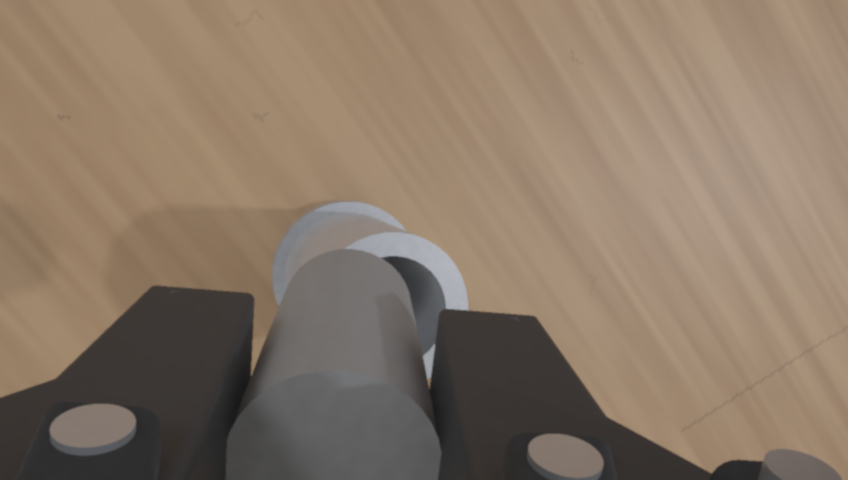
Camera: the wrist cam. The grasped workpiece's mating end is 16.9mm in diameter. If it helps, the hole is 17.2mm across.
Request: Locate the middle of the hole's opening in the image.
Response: (391, 312)
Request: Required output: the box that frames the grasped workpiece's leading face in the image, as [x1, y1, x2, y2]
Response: [283, 249, 411, 365]
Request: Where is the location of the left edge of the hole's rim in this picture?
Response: (334, 316)
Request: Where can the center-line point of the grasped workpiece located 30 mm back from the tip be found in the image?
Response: (335, 452)
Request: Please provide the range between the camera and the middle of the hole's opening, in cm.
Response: 11.6 cm
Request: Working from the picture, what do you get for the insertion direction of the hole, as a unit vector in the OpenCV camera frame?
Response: [-0.29, -0.12, 0.95]
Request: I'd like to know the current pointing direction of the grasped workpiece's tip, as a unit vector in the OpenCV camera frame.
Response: [-0.06, -0.32, 0.94]
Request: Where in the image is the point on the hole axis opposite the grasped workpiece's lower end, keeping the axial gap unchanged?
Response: (427, 344)
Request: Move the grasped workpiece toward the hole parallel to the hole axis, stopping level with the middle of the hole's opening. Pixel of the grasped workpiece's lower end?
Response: (322, 282)
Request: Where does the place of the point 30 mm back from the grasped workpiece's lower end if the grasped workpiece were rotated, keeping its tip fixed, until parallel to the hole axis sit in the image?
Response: (415, 381)
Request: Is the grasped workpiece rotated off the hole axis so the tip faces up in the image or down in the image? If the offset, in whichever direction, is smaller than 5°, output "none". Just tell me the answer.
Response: up
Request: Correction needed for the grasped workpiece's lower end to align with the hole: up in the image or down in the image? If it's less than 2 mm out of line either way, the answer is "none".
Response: down
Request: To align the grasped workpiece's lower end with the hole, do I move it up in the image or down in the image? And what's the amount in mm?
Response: down, 5.2 mm
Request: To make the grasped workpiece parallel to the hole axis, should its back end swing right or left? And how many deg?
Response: right, 13°
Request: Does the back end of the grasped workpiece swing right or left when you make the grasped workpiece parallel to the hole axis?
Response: right
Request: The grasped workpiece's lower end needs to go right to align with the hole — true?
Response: yes
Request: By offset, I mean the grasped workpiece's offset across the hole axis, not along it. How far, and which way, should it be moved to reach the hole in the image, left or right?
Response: 10.2 mm right
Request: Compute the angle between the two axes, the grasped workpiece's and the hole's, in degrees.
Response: 18°
